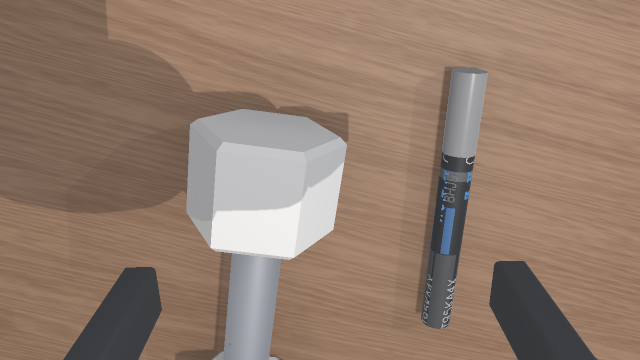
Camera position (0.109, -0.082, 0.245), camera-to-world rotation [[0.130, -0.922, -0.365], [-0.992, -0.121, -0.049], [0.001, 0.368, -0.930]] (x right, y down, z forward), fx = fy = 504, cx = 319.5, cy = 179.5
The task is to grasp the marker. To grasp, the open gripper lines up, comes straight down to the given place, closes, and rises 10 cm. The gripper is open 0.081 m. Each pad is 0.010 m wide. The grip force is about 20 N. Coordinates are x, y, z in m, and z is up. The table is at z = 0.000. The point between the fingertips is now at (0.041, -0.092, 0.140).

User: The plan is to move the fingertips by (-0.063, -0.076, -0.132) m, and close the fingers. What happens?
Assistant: It's held firmly, and lifts cleanly.

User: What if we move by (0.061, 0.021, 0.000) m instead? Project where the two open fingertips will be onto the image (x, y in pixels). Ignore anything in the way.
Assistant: (58, 18) and (467, 10)

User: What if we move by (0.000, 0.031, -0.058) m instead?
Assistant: (120, 184) and (352, 180)

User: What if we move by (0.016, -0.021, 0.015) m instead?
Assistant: (238, 278) and (631, 271)

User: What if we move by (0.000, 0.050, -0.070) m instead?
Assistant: (77, 166) and (297, 162)

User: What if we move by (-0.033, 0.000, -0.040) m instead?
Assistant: (192, 303) and (429, 299)
